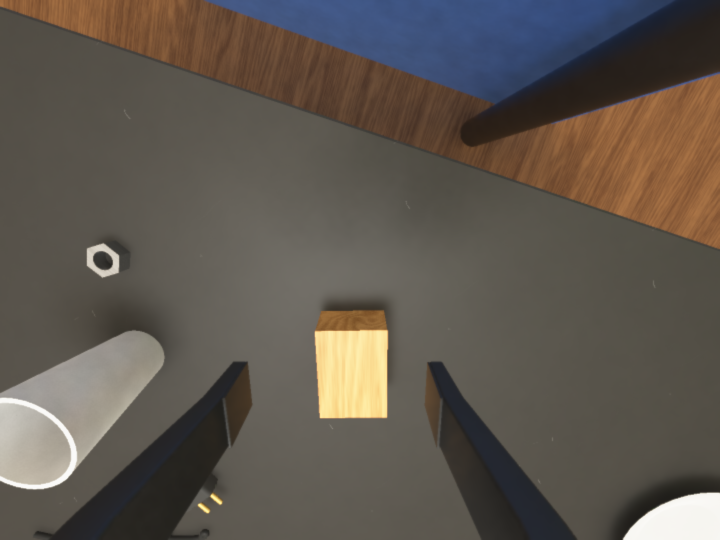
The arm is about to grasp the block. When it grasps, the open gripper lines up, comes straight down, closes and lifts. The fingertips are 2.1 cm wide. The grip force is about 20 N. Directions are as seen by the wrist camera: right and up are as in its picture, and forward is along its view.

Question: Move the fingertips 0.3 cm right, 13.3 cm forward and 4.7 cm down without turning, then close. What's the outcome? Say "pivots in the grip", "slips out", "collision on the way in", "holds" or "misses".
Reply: holds

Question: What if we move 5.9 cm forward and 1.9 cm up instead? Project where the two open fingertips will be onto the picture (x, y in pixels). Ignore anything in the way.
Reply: (283, 317) and (405, 317)

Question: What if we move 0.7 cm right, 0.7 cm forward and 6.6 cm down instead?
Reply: (271, 525) and (437, 526)
